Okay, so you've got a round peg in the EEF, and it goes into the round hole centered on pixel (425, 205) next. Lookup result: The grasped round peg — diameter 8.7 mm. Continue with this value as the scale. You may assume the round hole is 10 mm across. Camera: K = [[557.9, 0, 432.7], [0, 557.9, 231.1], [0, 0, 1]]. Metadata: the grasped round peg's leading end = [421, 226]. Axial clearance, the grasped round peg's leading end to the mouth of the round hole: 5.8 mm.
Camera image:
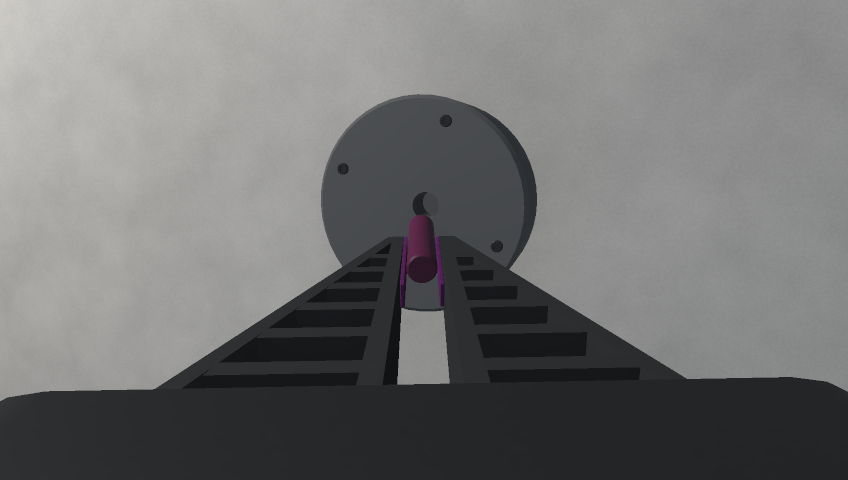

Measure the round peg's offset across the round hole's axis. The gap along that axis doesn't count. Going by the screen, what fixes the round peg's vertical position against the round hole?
Bring it higher
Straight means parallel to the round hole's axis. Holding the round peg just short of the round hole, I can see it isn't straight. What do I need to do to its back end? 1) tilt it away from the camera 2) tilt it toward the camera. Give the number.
1
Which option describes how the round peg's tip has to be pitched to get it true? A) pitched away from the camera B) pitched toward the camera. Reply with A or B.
B
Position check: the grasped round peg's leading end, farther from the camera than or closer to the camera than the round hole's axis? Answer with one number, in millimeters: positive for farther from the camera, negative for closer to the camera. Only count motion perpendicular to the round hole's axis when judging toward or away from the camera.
2.3
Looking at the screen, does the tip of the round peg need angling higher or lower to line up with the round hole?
Lower
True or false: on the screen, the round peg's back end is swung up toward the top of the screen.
False
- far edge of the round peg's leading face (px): [411, 230]
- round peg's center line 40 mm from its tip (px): [421, 264]
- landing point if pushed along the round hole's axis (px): [426, 224]
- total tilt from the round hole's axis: 19 degrees
